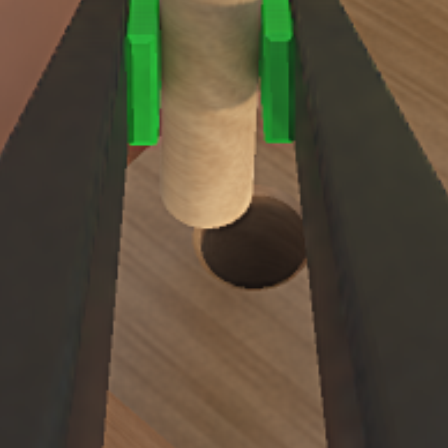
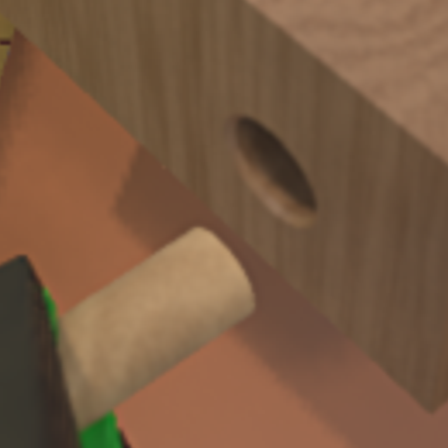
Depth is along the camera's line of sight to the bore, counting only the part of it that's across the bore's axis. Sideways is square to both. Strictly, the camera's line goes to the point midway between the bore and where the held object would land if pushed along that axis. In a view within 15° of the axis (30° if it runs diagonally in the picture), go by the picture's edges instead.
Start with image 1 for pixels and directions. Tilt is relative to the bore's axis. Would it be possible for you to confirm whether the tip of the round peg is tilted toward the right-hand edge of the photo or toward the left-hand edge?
It is tilted toward the left-hand edge.
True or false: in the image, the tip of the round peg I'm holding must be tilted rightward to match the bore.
True
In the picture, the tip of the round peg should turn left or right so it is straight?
right
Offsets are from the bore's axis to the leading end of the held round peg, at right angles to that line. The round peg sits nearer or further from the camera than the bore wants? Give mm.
Nearer, 1.0 mm.
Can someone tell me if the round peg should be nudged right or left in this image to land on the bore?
It should be nudged right.
